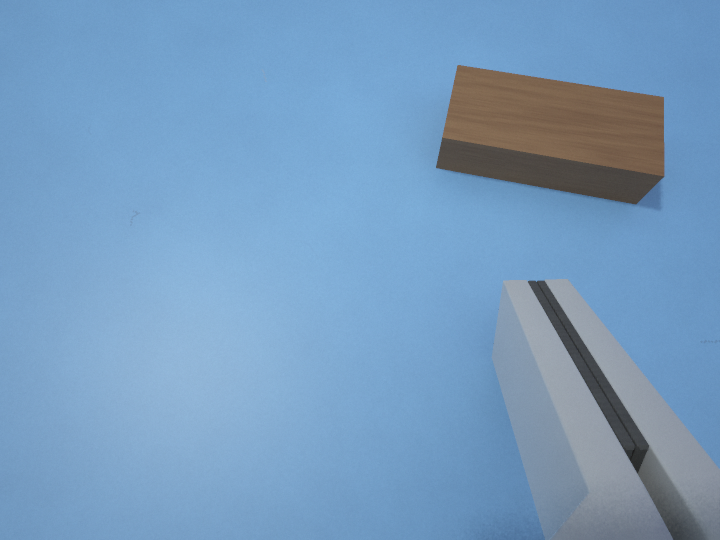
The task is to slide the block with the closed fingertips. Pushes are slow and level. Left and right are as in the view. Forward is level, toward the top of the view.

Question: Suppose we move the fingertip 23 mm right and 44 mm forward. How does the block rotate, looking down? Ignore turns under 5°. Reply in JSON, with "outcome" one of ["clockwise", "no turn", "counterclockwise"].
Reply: {"outcome": "counterclockwise"}
